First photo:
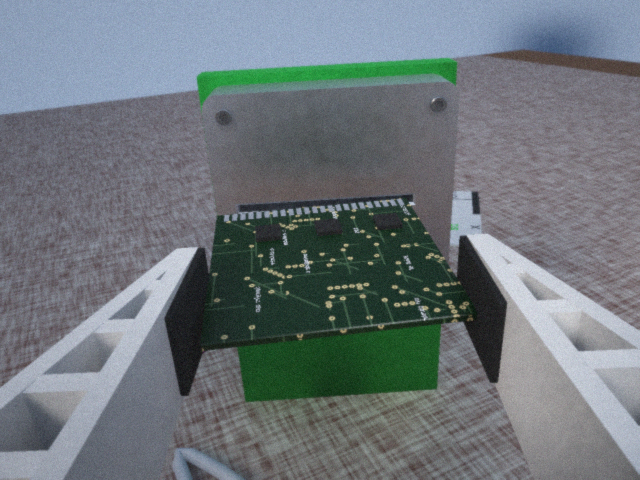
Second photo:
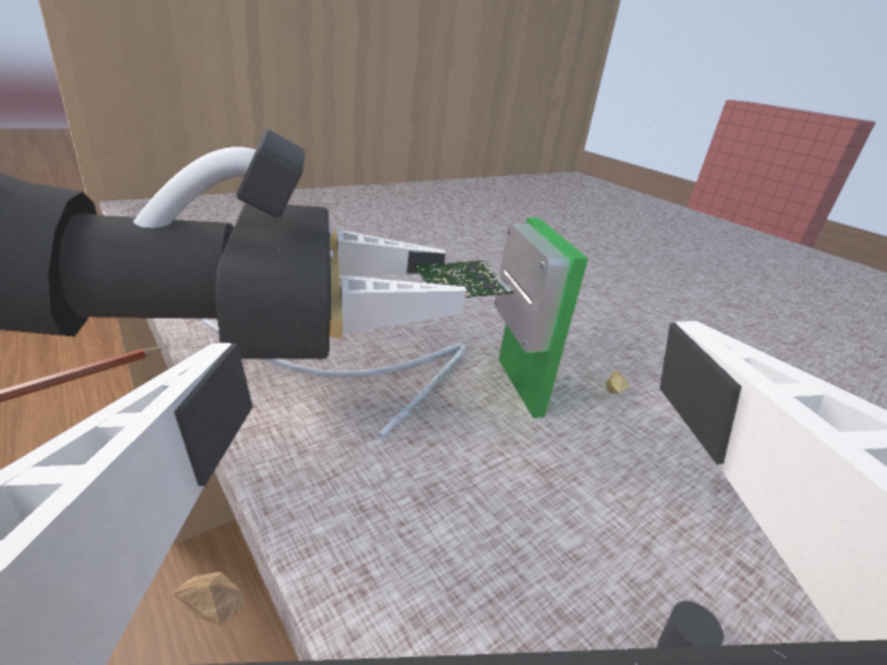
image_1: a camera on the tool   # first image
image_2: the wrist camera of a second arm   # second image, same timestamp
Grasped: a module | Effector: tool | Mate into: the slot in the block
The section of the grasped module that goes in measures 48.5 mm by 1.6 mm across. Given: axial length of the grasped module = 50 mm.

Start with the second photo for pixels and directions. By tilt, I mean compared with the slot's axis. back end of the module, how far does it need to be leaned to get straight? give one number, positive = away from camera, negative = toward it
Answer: +2.8°

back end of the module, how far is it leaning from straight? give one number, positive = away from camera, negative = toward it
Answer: -2.8°

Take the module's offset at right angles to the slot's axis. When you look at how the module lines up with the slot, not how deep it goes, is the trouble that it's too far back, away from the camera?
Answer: Yes

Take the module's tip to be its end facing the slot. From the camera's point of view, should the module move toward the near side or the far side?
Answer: Toward the near side.

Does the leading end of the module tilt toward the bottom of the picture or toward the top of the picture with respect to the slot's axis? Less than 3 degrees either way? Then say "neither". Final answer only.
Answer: Up
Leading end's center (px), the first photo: (313, 209)
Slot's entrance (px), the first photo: (326, 204)
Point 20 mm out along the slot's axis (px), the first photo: (329, 235)
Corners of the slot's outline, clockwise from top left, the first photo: (237, 206), (413, 195), (413, 202), (238, 213)
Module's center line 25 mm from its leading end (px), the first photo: (325, 258)
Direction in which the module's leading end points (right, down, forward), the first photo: [-0.12, -0.48, 0.87]
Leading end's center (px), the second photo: (498, 275)
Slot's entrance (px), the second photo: (516, 283)
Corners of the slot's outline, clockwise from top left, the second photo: (504, 267), (531, 299), (530, 302), (503, 270)
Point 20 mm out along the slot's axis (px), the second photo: (487, 283)
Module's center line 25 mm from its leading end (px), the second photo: (462, 278)
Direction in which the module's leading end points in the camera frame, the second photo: [0.95, -0.11, 0.30]
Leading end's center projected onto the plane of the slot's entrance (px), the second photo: (515, 276)
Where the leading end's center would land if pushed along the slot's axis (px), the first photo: (311, 192)
